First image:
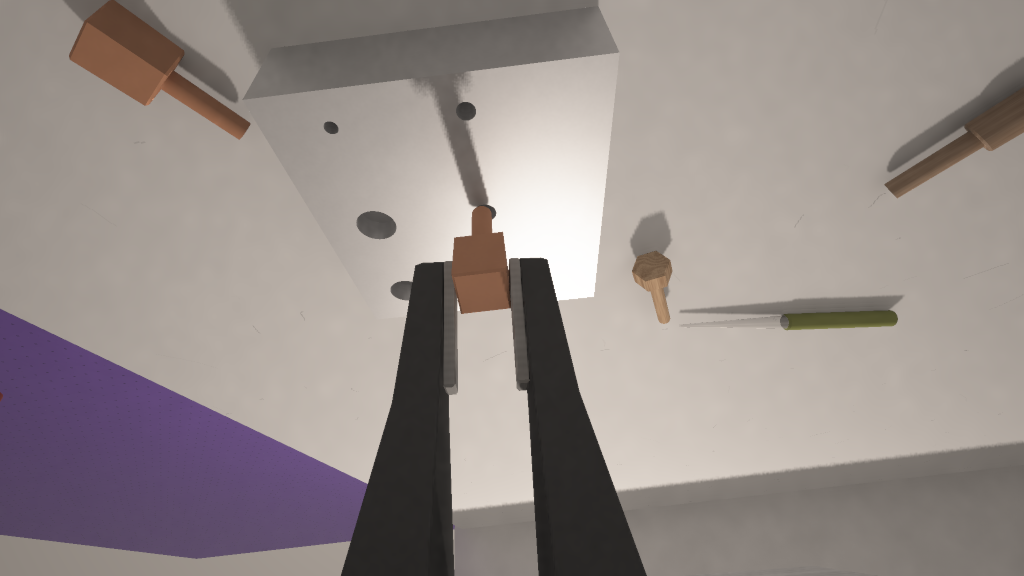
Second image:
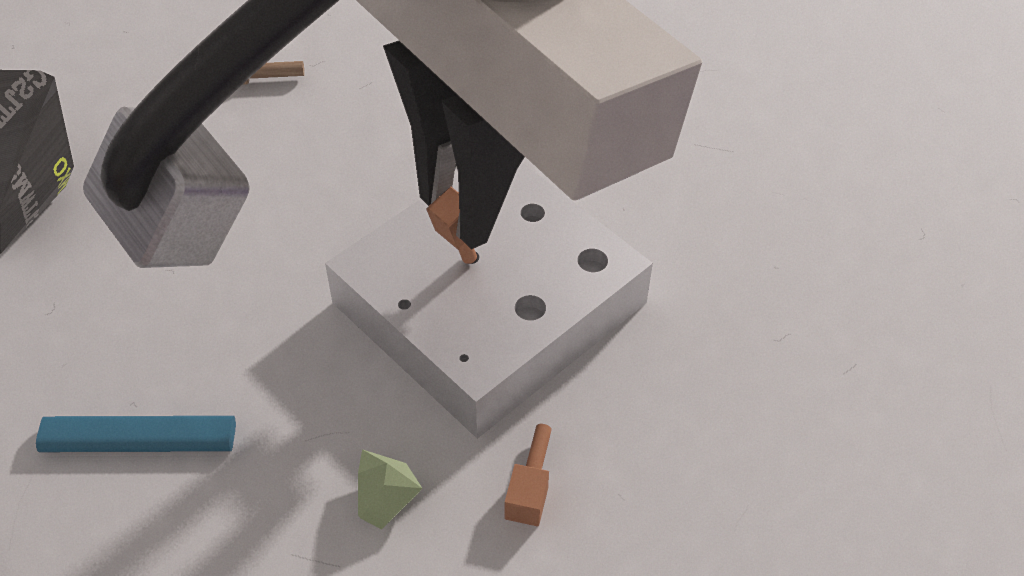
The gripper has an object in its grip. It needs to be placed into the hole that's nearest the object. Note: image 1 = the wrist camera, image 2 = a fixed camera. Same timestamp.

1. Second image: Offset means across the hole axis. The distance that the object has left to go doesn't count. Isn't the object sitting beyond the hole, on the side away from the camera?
No
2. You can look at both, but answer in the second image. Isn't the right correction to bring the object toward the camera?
No
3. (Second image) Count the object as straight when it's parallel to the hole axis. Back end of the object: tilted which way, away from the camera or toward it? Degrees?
Toward the camera, 8.0°
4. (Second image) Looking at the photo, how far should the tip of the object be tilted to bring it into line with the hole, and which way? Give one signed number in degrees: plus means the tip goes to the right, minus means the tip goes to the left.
-10.2°
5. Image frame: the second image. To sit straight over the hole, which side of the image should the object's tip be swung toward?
Left
